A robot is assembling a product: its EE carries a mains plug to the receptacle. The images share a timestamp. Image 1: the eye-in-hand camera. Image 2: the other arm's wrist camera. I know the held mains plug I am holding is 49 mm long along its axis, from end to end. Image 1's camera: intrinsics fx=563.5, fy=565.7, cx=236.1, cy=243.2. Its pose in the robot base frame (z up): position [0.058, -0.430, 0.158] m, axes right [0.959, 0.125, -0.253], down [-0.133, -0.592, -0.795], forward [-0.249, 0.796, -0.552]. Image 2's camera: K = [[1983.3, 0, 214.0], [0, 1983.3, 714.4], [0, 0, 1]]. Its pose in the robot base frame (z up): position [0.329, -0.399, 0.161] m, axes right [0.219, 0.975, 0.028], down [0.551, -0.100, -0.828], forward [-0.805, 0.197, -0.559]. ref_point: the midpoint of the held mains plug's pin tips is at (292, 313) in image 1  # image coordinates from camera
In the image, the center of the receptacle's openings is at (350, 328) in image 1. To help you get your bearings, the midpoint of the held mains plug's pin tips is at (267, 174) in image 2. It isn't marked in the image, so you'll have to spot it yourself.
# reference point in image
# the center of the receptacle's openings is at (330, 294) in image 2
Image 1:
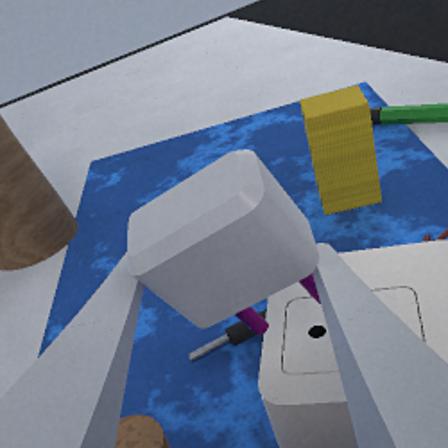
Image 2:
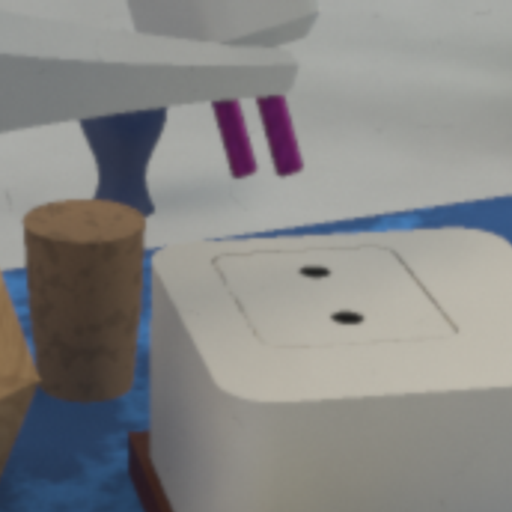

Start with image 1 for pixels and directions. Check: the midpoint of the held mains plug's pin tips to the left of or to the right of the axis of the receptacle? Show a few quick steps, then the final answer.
Leading end at (292, 313), receptacle at (350, 328)
Gap along the axis ≈ 15.0 mm
Pushed straight in, it lands at (303, 352)
Its miss has a component of 51.2 px to the left
Scale that way ≈ 3.58 px/mm
Offset = 51.2 / 3.58 = 14.3 mm
=> left
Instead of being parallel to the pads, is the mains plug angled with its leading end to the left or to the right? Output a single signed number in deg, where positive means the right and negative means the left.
+32
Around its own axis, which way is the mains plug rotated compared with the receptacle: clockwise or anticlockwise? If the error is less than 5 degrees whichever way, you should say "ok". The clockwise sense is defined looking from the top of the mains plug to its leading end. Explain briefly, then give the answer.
Across its leading end, its midline runs from (255, 331) to (331, 293)
Matched to the receptacle, that would run from (255, 325) to (333, 300)
So it's rolled about 10° anticlockwise
=> anticlockwise
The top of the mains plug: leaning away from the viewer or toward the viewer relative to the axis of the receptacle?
toward
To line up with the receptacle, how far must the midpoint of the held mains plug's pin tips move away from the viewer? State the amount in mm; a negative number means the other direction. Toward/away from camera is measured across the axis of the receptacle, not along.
+5.3
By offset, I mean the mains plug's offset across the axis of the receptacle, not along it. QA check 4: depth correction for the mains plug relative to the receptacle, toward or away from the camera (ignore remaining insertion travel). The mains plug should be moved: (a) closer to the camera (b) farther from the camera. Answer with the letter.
b
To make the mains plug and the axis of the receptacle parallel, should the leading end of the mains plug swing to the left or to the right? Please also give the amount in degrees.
19 degrees left
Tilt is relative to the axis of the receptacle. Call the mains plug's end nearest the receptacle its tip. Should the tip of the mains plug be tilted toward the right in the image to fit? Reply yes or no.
no
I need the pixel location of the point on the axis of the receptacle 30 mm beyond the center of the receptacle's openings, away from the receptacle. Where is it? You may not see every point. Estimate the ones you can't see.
(333, 244)
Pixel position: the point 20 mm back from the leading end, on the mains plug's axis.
(253, 274)
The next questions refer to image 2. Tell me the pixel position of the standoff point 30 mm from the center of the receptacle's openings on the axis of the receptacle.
(343, 103)
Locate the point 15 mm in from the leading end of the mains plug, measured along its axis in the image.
(241, 78)
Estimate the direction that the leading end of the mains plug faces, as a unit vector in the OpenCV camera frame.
[0.28, 0.90, 0.34]
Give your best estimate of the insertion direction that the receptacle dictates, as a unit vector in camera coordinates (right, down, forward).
[-0.03, 0.83, 0.56]
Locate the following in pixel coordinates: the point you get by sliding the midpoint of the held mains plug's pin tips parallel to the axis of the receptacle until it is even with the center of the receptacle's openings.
(263, 265)
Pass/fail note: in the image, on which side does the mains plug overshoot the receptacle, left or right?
Left
